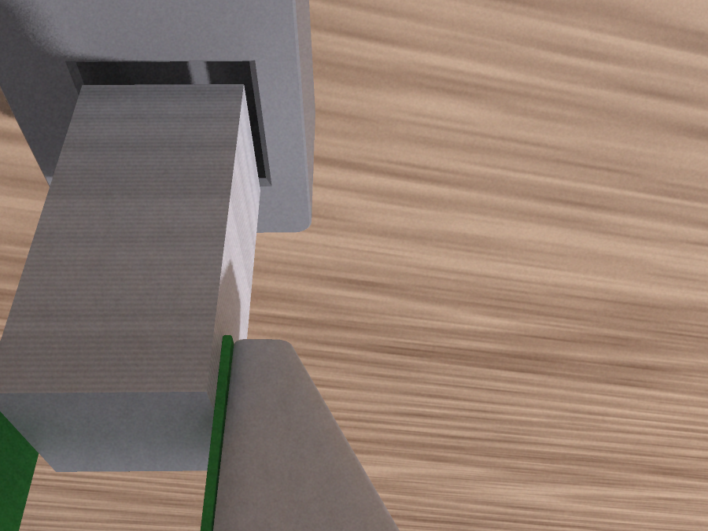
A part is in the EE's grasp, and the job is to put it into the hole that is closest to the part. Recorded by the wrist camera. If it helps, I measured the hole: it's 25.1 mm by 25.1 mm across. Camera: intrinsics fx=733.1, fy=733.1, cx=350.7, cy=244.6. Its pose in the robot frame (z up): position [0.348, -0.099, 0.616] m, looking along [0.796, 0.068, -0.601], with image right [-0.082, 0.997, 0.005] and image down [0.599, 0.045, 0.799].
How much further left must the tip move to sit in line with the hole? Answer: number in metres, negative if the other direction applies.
+0.0004

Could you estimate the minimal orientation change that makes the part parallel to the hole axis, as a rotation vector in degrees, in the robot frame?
[0, 0, 0]

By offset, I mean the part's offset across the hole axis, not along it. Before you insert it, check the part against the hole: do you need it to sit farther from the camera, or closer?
Closer

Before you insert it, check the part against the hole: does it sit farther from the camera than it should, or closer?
Farther

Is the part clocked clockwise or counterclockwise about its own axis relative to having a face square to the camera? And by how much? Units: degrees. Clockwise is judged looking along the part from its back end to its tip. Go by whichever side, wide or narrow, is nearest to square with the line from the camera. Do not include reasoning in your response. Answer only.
18° counterclockwise

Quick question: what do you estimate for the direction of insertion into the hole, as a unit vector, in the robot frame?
[0.00, 0.00, -1.00]

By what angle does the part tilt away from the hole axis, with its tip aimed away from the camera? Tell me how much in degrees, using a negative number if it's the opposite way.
0

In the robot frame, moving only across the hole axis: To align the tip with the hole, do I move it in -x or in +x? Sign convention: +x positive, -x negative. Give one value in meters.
-0.0008

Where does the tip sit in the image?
(178, 142)

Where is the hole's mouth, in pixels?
(178, 129)

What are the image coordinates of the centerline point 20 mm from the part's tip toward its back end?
(159, 244)

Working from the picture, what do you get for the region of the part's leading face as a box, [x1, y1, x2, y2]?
[82, 84, 260, 191]

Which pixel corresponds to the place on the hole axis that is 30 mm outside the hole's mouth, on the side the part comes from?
(147, 288)

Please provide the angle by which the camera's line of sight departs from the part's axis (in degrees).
46

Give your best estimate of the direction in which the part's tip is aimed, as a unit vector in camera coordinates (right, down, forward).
[-0.01, -0.80, 0.60]

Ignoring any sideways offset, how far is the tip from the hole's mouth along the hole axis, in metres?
0.0020 m

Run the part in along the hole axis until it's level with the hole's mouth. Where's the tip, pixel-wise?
(180, 133)

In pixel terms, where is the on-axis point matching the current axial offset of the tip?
(176, 138)

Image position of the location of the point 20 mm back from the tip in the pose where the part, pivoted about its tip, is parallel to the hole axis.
(159, 244)

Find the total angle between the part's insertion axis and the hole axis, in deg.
0
